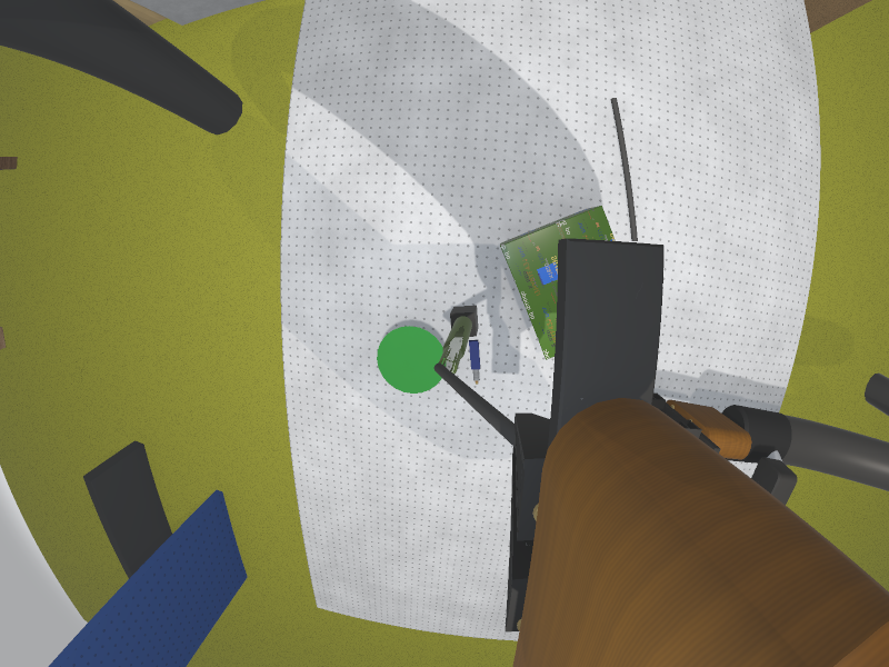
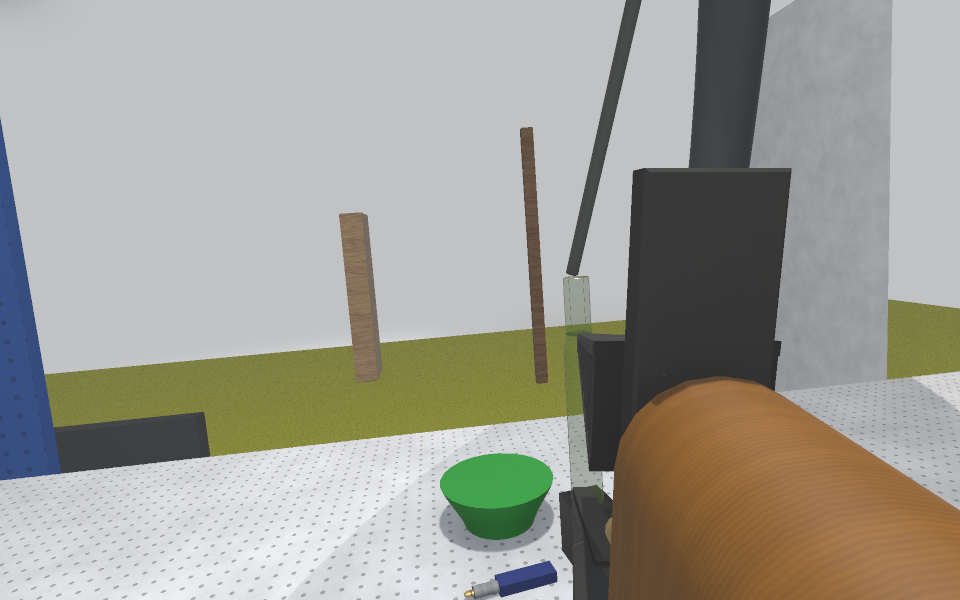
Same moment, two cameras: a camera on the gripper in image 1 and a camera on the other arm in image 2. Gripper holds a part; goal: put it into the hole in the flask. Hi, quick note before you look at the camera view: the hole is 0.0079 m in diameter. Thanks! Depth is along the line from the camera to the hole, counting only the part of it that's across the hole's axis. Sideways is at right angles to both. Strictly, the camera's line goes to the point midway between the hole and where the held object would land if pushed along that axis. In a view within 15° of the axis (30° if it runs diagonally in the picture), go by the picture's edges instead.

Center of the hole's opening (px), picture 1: [447, 367]
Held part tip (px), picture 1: [438, 367]
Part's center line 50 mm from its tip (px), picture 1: [457, 384]
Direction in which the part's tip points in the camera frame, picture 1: [-0.22, -0.11, 0.97]
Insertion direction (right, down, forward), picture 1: [0.13, -0.25, 0.96]
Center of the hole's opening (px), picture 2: [575, 277]
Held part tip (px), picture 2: [572, 273]
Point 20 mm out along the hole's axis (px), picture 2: [573, 239]
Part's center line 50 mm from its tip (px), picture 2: [592, 183]
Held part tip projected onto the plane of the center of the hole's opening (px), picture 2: [572, 276]
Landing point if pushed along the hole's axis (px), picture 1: [439, 367]

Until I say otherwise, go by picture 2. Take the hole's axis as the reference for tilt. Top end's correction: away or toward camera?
away

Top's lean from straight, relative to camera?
17° toward the camera.

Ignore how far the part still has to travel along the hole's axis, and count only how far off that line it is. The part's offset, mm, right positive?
-2 mm

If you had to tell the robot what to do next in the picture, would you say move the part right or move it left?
I'd say move it right.

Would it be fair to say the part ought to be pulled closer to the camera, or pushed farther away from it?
pulled

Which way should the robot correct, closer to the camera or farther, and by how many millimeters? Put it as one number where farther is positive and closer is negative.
-5 mm

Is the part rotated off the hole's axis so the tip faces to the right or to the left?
Left

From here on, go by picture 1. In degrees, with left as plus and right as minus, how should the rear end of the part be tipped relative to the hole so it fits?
+16°
